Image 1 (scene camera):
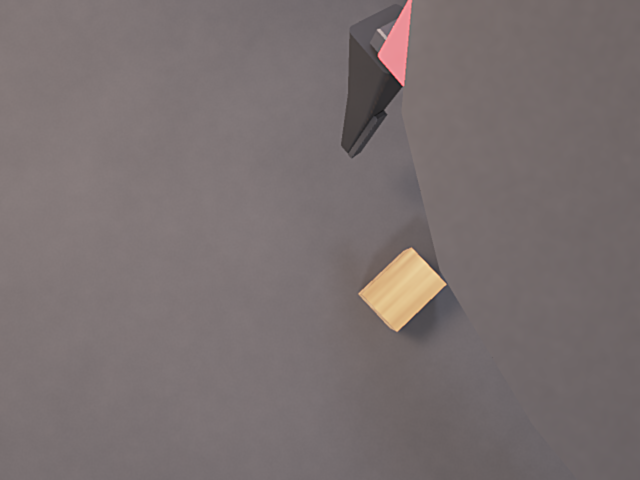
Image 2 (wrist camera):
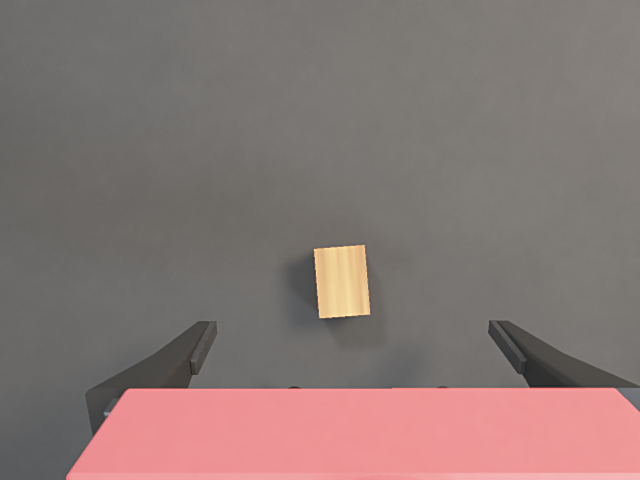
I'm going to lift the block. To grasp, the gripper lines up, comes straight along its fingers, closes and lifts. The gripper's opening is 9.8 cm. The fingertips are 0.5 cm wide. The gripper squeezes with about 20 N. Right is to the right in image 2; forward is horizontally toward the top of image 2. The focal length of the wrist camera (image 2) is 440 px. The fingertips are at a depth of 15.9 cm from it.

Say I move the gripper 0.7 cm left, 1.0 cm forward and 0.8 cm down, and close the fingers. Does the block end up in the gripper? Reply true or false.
false

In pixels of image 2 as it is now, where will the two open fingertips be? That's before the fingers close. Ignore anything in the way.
[205, 298] and [462, 297]

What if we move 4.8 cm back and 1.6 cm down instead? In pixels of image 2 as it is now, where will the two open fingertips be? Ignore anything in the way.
[225, 444] and [475, 444]

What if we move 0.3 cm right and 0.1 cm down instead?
[225, 327] and [494, 326]

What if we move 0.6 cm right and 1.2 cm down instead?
[240, 322] and [492, 321]

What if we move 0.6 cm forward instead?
[217, 310] and [487, 309]

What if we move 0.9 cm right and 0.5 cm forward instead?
[241, 312] and [511, 311]

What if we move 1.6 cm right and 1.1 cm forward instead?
[262, 295] and [532, 294]

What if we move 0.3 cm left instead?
[209, 326] and [480, 326]

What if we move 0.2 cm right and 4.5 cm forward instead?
[225, 203] and [492, 202]
